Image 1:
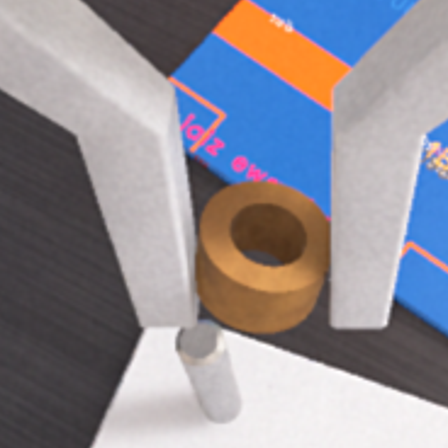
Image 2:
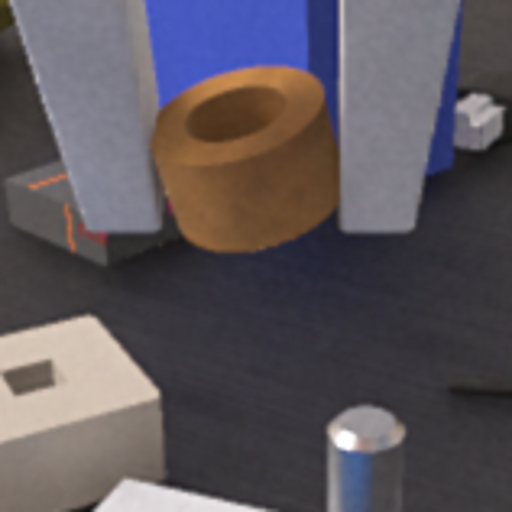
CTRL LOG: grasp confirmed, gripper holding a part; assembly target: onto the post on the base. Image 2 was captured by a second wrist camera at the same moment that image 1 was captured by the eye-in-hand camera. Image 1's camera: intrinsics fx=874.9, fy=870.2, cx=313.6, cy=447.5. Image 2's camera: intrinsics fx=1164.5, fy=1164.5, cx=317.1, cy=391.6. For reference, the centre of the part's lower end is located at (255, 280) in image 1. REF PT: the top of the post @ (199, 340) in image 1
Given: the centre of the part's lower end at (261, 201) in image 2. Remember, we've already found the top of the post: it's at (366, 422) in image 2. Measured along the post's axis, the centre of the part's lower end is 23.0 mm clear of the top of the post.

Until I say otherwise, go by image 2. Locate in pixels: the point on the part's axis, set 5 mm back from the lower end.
(247, 153)
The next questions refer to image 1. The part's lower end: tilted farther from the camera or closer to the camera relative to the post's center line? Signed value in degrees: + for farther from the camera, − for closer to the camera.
-7
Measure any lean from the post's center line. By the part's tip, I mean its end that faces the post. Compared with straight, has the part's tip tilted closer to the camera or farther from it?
Closer to the camera.
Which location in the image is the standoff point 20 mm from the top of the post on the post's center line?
(178, 283)
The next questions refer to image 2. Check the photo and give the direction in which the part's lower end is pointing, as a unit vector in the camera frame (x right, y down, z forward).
[0.22, 0.72, 0.66]
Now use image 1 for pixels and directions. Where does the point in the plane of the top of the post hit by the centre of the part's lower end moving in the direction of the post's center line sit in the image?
(265, 346)
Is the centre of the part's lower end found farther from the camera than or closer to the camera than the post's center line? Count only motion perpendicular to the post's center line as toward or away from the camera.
Closer
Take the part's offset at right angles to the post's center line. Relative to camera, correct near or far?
Far
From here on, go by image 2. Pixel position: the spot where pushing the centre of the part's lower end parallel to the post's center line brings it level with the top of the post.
(267, 417)
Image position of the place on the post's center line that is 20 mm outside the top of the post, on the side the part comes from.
(371, 235)
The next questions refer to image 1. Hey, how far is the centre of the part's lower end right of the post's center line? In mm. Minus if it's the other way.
+9.3
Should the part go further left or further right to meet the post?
left
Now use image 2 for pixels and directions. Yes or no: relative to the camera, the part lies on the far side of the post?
Yes
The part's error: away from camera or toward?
Away from the camera.
